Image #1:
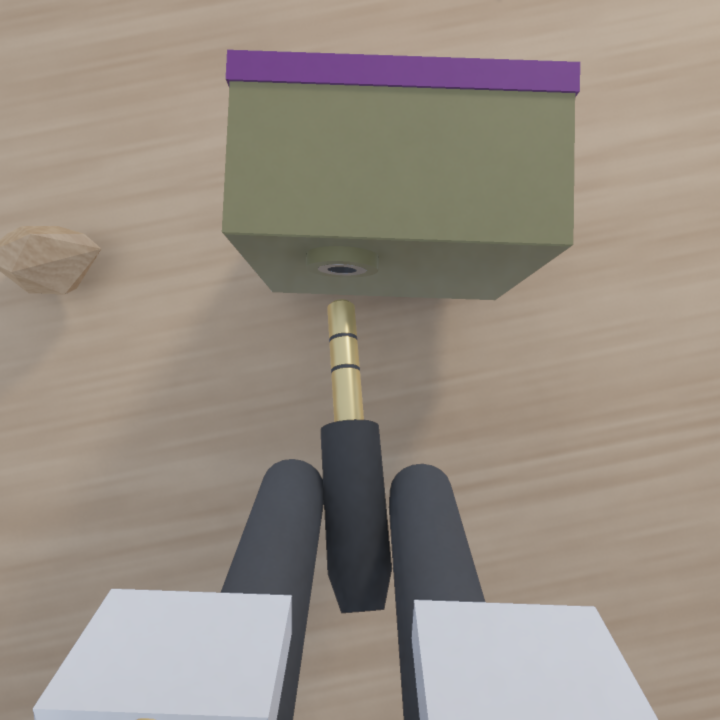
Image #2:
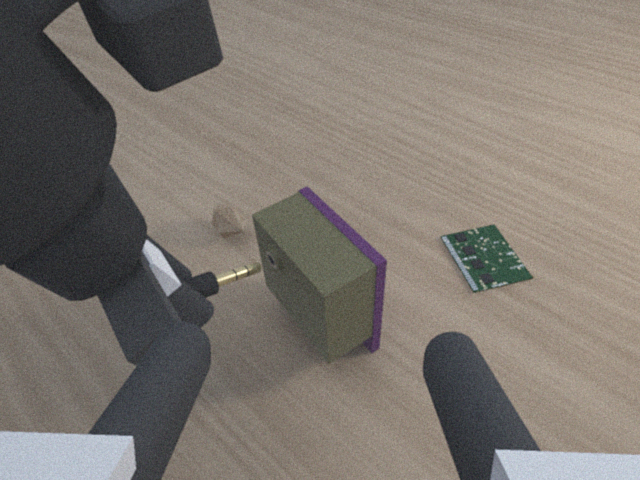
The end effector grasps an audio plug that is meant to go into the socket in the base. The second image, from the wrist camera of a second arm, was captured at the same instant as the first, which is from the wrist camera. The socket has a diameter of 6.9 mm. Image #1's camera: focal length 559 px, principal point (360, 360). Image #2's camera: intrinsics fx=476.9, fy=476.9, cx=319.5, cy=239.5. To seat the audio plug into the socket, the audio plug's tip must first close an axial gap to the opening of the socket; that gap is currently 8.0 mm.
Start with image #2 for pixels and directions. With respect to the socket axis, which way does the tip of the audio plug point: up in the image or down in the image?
Down

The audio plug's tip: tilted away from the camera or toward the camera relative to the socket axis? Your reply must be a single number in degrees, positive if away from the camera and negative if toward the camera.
20

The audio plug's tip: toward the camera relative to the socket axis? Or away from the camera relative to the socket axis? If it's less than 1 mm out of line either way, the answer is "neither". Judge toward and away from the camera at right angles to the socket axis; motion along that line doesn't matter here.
neither
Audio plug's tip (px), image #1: (340, 303)
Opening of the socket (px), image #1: (342, 269)
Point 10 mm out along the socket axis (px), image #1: (340, 312)
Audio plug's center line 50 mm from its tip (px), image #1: (356, 526)
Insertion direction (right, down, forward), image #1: [0.04, -1.00, 0.06]
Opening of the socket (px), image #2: (271, 260)
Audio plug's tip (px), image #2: (259, 266)
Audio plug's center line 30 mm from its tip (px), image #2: (212, 282)
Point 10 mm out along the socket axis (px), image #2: (255, 268)
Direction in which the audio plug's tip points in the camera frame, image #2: [0.72, -0.24, 0.65]
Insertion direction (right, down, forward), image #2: [0.82, -0.44, 0.36]
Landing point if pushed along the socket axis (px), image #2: (271, 260)
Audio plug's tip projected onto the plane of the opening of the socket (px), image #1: (342, 269)
